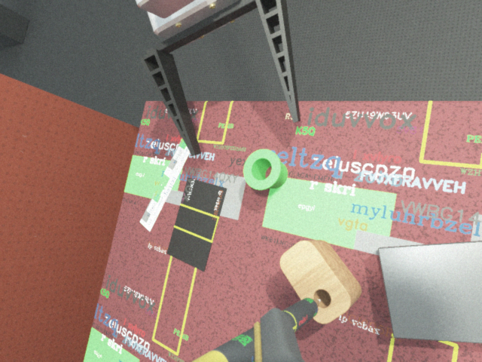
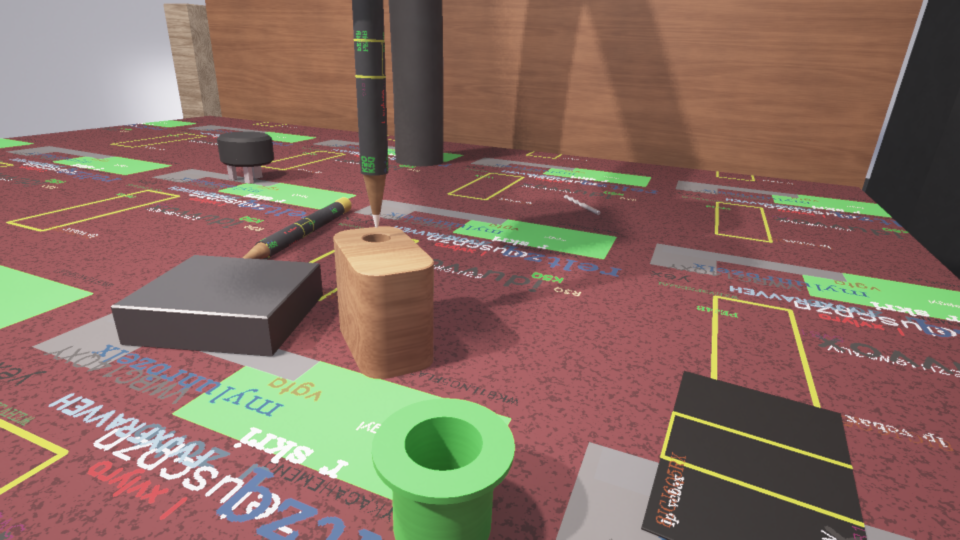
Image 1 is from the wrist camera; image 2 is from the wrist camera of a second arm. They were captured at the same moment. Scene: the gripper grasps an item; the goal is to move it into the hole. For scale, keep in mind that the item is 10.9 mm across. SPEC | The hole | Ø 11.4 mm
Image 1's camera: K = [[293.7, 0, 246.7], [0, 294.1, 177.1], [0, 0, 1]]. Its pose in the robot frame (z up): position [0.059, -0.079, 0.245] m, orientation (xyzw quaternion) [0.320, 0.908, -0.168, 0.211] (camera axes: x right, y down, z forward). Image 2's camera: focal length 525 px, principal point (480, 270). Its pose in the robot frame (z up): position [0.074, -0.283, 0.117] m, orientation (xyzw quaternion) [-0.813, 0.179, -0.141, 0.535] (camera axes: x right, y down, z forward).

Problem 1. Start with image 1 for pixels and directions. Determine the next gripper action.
It's lined up and straight, so guide it straight in.
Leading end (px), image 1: (319, 300)
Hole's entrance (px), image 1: (321, 298)
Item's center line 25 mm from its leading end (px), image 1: (307, 308)
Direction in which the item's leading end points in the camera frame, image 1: [0.49, 0.17, 0.86]
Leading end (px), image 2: (376, 227)
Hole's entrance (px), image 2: (376, 237)
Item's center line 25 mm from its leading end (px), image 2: (374, 166)
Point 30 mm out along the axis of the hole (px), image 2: (373, 165)
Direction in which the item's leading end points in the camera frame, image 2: [-0.04, 0.92, 0.39]
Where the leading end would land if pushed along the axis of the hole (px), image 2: (377, 237)
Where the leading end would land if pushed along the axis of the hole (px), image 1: (321, 298)
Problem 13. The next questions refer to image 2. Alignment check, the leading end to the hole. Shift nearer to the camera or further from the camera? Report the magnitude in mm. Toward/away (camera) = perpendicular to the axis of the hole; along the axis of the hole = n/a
0 mm
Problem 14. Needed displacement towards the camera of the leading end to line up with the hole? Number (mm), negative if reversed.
0
